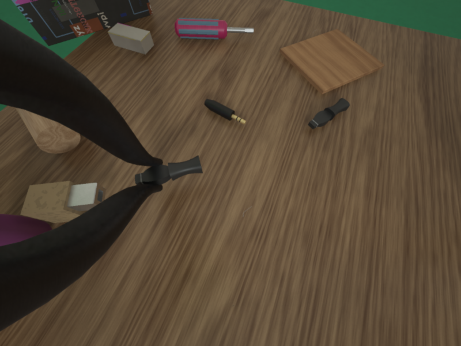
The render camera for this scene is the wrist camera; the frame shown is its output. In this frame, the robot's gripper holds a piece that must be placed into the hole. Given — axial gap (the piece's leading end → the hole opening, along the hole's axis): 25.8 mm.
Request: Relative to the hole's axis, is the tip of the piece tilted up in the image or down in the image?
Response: down
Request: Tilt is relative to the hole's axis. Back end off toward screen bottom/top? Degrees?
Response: Toward screen top, 8°
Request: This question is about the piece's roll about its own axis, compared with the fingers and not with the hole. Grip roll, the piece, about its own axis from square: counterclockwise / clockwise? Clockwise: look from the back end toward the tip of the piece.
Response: clockwise
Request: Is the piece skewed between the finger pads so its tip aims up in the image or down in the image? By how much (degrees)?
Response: 15 degrees down
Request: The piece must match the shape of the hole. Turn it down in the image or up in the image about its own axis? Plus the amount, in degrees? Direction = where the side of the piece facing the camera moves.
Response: Hard to tell from this view: somewhere between 18 degrees up and 21 degrees down. A closer look or another angle would help.
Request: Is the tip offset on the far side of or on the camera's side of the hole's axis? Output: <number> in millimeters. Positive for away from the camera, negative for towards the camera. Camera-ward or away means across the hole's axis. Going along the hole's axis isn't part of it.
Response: -4.7
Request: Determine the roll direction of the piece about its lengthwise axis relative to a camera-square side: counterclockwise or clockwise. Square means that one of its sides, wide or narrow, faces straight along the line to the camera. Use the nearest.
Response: clockwise
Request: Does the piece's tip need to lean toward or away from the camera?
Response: It needs to lean away from the camera.
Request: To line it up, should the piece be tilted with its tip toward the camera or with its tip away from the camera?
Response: Tilt it 3° with its tip away from the camera.
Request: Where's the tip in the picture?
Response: (136,180)
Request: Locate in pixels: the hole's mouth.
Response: (100,195)
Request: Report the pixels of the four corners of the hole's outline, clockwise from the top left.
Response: (98,188), (103,191), (101,202), (97,200)
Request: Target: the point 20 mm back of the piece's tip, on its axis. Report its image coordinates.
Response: (166,172)
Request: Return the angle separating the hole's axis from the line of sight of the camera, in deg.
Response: 61
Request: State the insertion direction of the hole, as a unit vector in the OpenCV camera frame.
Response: [-0.99, 0.11, -0.06]
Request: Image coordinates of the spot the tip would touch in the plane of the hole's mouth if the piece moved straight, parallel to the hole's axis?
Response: (94,185)
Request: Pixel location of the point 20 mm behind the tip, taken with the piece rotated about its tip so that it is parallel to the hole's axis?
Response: (167,176)
